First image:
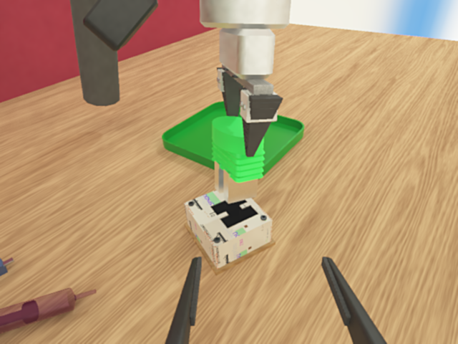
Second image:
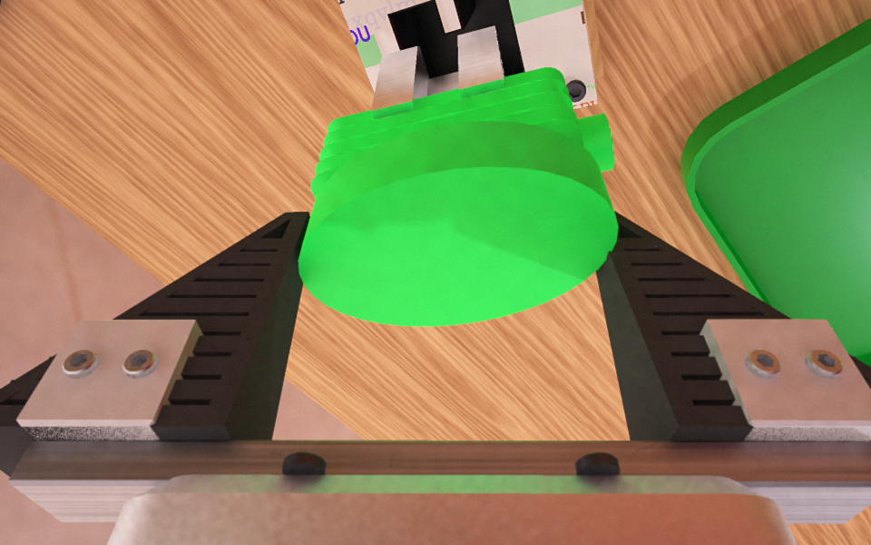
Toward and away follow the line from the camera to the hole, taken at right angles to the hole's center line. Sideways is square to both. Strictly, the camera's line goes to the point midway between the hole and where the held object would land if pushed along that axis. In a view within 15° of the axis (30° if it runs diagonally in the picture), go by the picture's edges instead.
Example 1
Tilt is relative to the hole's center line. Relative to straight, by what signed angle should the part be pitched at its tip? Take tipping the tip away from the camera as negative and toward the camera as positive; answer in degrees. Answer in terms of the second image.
-2°

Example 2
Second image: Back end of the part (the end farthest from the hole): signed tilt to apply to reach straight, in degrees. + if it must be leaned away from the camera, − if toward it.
-2°

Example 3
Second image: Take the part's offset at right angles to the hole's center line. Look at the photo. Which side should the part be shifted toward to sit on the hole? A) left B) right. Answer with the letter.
A

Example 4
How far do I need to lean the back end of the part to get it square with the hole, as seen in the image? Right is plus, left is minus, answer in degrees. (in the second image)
-11°

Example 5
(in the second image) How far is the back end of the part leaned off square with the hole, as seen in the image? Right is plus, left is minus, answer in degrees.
11°

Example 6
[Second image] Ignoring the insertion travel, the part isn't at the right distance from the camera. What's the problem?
It's too far from the camera.

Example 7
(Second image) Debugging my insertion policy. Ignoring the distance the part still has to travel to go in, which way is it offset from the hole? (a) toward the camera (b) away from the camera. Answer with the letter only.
b

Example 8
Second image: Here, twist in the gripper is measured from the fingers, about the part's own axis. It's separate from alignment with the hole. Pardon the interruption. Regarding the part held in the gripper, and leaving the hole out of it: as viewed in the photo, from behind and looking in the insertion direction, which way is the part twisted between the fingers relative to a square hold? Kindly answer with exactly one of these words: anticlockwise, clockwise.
anticlockwise

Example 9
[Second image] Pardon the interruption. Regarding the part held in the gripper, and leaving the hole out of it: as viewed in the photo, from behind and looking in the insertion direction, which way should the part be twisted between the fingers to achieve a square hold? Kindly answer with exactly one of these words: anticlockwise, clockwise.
clockwise

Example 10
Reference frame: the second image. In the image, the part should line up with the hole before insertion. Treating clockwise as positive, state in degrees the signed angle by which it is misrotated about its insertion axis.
+4°

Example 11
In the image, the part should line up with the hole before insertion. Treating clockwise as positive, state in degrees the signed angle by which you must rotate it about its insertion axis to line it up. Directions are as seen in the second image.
-4°

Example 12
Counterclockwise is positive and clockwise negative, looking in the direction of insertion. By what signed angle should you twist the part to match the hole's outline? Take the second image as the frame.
+4°
